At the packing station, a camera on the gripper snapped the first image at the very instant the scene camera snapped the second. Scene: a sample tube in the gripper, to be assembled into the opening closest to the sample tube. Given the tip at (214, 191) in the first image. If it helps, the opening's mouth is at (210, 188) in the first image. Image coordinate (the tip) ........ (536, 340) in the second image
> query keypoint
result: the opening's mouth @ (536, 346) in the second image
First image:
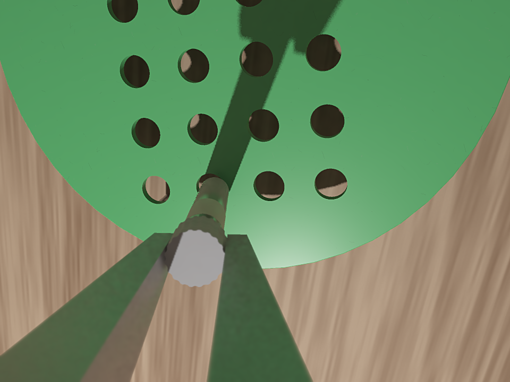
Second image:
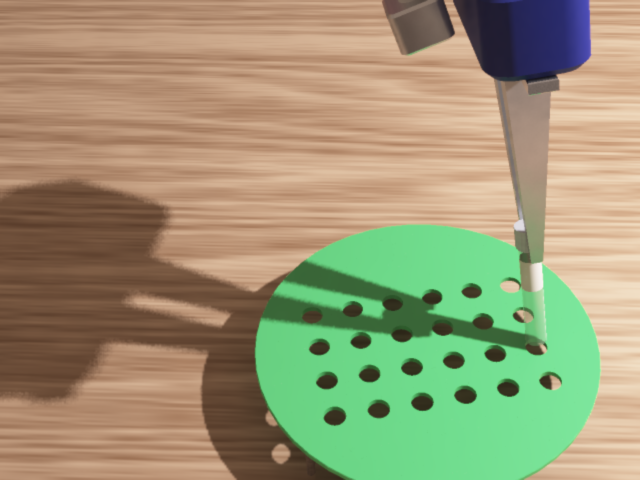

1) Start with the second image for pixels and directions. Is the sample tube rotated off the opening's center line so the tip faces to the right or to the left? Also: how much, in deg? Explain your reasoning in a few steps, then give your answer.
Tip at (536, 340)
50 mm back along its center line: (530, 269)
If it were straight, that would be at (547, 282)
The difference has a component of 18.5 px to the left
At about 1.85 px/mm, that's 18.5 / 1.85 = 10.0 mm
Its rear end leans asin(10.0 / 50) = 12° that way, so its tip points to the right
=> Right, 12 deg
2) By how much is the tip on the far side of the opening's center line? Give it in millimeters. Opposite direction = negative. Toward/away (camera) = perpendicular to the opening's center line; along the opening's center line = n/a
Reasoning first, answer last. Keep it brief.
The second image: tip at (536, 340), opening at (536, 346)
The first image: tip at (214, 191), opening at (210, 188)
Let g be the gap along the axis, d the offset away from the second image's camera, and s the offset to the right in the second image
s ≈ -0.8 mm
In the second image it looks 3.7 mm out along the axis: 0.64 g + 0.77 d = 3.7
In the first image it looks 1.9 mm across the axis (right is positive): 0.93 d + 0.37 s = 1.9
Solving: g = 2.9 mm, d = 2.4 mm
=> +2.4
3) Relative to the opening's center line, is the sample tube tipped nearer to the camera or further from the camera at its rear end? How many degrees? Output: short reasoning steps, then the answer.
Tip at (536, 340)
50 mm back along its center line: (530, 269)
If it were straight, that would be at (547, 282)
The difference has a component of 11.8 px further from the camera
At about 1.31 px/mm, that's 11.8 / 1.31 = 9.0 mm
Its rear end leans asin(9.0 / 50) = 10° that way, so its tip points nearer to the camera
=> Further, 10 deg
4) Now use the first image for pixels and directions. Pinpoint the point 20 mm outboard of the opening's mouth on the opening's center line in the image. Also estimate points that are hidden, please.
(194, 204)
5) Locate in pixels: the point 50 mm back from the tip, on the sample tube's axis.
(204, 225)
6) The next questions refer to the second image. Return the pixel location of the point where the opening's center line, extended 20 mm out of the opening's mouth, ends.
(540, 324)
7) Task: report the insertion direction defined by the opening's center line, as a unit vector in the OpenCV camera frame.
[0.03, 0.71, 0.70]
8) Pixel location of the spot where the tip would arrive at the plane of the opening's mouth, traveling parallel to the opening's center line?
(535, 343)
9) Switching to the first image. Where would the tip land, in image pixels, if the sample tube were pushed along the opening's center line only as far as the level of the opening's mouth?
(216, 188)
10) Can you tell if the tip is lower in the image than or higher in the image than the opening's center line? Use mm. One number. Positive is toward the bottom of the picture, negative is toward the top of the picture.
+0.1
